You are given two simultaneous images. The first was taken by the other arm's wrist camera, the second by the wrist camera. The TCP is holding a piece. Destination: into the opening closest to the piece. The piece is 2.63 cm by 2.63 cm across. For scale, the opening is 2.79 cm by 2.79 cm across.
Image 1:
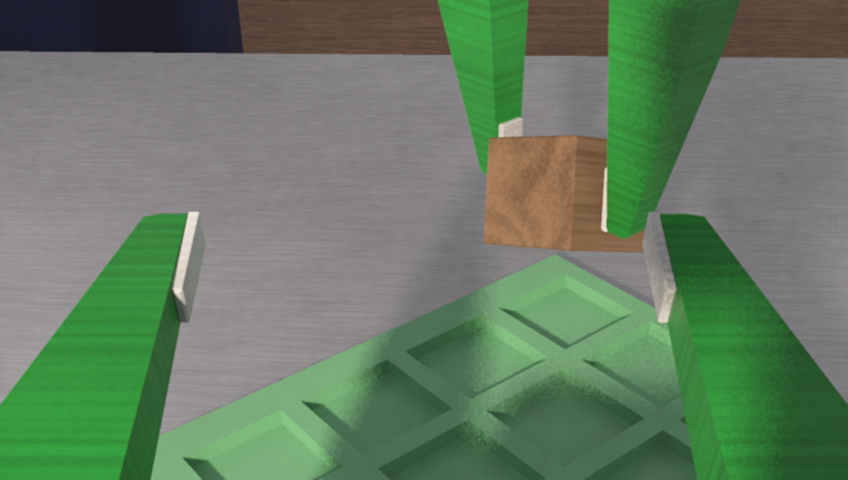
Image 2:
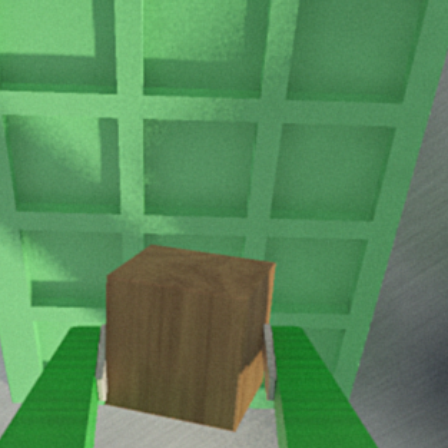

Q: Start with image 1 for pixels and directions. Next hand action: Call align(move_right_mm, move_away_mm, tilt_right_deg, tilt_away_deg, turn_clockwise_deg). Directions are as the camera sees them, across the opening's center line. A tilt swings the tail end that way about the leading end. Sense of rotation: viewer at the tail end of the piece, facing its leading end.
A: align(1.2, 3.8, -1, -28, 2)
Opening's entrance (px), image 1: [564, 414]
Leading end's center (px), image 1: [565, 248]
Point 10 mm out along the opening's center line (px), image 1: [565, 382]
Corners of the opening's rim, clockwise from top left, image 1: [485, 410], [564, 367], [644, 418], [564, 467]
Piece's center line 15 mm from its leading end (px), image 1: [569, 181]
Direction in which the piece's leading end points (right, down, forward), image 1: [-0.05, 1.00, 0.02]
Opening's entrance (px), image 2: [197, 171]
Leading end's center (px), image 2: [208, 313]
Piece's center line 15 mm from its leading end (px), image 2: [186, 338]
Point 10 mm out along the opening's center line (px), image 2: [198, 192]
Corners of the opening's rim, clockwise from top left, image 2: [142, 118], [258, 122], [247, 218], [143, 215]
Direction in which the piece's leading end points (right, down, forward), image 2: [0.31, -0.36, 0.88]
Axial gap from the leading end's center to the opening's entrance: 49.9 mm
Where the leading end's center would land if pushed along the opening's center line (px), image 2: [204, 183]
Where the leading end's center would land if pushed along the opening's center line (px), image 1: [559, 423]
